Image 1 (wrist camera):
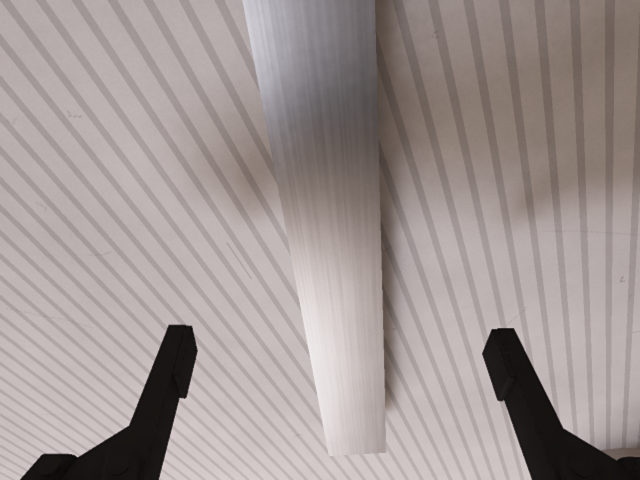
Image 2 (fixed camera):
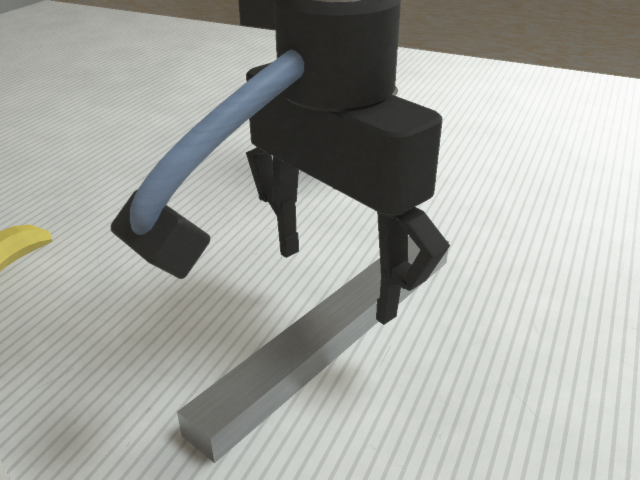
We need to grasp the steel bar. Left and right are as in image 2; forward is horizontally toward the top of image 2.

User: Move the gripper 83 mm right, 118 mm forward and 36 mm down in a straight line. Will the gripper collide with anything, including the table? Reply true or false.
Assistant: false
